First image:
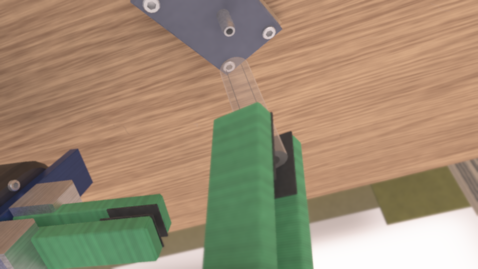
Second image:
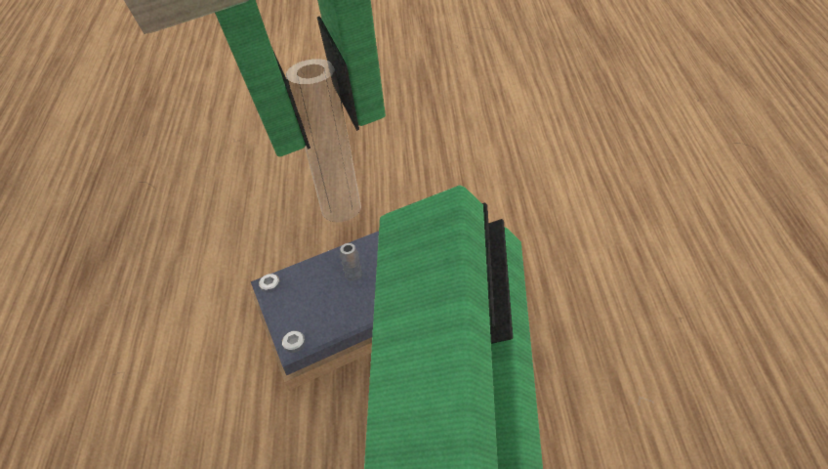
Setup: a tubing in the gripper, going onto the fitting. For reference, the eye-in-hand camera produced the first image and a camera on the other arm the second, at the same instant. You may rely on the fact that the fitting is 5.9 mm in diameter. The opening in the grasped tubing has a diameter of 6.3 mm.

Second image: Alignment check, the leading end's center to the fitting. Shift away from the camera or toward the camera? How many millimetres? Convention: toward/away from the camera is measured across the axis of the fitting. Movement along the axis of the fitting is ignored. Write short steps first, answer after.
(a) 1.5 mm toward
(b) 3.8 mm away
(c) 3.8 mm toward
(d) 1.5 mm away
The second image: leading end at [341, 209], fitting at [347, 248]
The first image: leading end at [234, 68], fitting at [229, 31]
Let g be the gap along the axis, d the offset away from the second image's camera, and s the offset to the right in the second image
s ≈ 0.7 mm
In the second image it looks 11.2 mm out along the axis: 0.7 g + 0.71 d = 11.2
In the first image it looks -3.7 mm across the axis (right is positive): 0.99 d + 0.14 s = -3.7
Solving: g = 19.9 mm, d = -3.8 mm
=> b
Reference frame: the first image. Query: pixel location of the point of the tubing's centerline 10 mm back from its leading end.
[241, 86]
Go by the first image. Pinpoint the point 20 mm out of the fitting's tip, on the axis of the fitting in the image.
[242, 62]
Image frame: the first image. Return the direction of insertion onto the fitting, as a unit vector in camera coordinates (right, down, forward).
[-0.26, -0.78, 0.58]
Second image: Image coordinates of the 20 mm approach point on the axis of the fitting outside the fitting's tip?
[336, 200]
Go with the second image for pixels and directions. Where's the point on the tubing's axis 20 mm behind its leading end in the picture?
[328, 151]
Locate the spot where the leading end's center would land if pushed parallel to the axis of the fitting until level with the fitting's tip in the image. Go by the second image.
[352, 256]
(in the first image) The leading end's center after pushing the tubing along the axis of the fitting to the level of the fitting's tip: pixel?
[222, 37]
